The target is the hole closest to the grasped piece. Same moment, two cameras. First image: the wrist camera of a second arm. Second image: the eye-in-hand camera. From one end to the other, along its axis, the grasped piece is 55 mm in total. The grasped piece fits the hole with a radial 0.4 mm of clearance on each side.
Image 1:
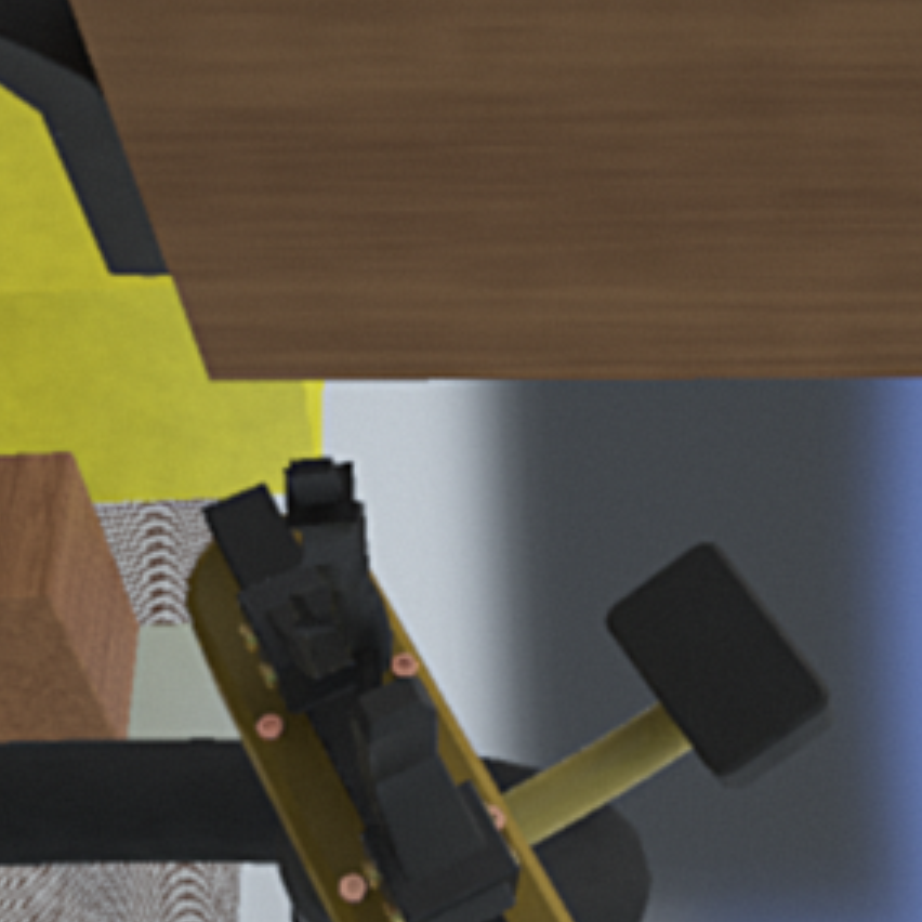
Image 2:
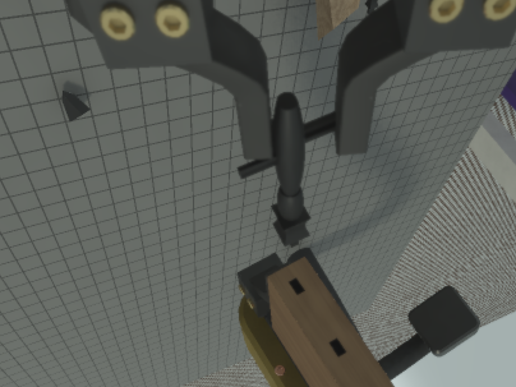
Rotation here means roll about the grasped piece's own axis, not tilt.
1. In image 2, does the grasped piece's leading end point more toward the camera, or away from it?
Away
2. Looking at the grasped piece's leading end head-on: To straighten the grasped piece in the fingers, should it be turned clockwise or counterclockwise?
Counterclockwise
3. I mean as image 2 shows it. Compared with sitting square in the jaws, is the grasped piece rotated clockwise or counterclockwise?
Counterclockwise
